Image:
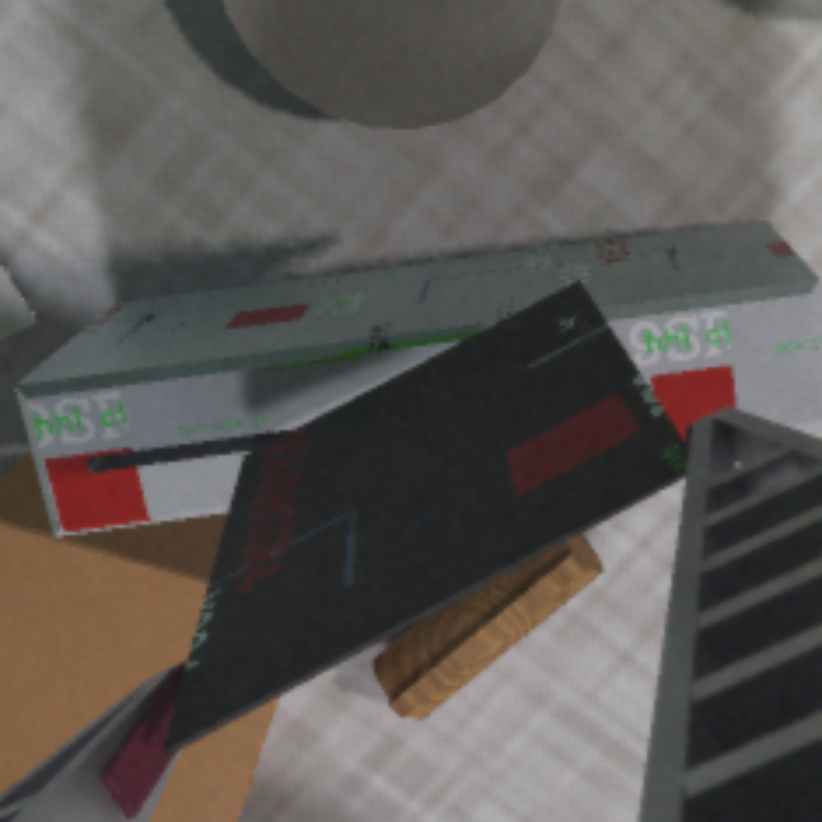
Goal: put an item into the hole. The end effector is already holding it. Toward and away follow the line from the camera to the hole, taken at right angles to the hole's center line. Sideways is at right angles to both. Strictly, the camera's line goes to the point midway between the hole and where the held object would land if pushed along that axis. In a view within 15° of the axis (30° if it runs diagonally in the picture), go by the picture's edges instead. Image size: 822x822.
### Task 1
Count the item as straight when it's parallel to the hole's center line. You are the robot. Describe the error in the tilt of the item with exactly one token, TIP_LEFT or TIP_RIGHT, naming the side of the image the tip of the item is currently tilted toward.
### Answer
TIP_LEFT
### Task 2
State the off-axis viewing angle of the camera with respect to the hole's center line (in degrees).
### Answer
20°
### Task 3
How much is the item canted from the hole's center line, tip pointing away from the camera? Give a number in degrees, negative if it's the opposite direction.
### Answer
3
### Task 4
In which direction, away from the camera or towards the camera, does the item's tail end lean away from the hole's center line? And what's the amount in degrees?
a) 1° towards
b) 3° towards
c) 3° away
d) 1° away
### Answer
b
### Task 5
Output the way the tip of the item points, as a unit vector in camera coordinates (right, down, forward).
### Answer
[-0.23, -0.28, 0.93]
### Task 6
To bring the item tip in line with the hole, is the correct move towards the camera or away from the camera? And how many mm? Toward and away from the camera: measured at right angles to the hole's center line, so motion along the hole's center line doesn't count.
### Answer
Away, 17.9 mm
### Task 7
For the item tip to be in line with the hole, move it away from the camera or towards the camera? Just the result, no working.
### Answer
Away
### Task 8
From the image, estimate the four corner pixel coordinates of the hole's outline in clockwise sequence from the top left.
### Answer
[85, 457], [472, 404], [474, 419], [89, 473]
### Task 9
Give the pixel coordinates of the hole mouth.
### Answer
[282, 438]
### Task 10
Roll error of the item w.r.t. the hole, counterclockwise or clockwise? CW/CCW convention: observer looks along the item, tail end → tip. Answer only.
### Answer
Counterclockwise
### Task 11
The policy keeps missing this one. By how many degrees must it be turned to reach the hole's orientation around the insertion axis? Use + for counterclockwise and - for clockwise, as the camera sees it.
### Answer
-19°
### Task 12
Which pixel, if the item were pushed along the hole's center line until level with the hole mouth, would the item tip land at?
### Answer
[416, 364]
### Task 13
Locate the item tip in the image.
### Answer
[414, 369]
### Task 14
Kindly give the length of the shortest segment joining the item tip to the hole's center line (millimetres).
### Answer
22.3 mm
